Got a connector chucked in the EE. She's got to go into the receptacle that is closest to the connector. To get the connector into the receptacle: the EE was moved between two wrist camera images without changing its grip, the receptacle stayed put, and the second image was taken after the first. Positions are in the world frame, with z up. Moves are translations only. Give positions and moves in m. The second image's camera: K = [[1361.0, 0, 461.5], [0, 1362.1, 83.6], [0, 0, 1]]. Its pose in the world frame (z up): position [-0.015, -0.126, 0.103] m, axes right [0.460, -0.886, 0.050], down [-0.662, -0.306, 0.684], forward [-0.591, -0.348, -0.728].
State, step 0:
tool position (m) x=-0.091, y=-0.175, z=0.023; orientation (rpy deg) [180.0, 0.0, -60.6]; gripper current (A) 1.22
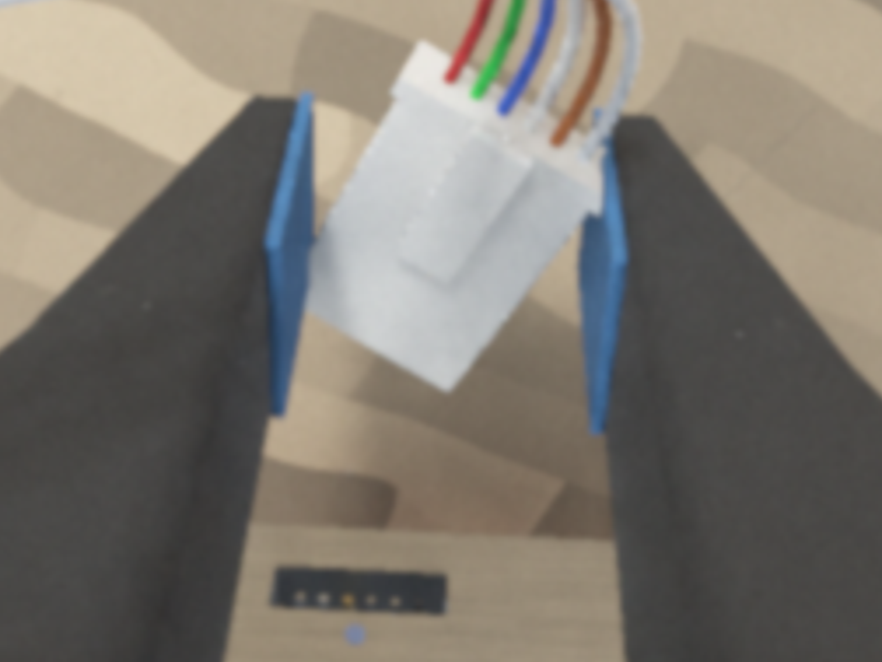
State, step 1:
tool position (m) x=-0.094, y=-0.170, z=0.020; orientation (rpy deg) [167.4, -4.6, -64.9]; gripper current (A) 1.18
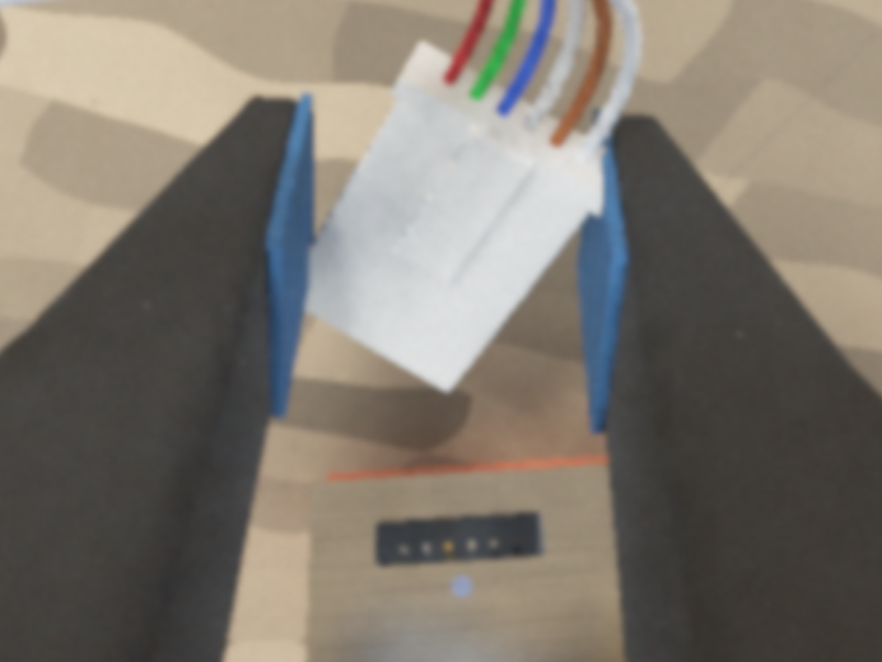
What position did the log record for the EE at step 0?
x=-0.091, y=-0.175, z=0.023
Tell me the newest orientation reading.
[167.4, -4.6, -64.9]
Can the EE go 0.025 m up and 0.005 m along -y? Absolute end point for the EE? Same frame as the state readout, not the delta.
x=-0.094, y=-0.175, z=0.045
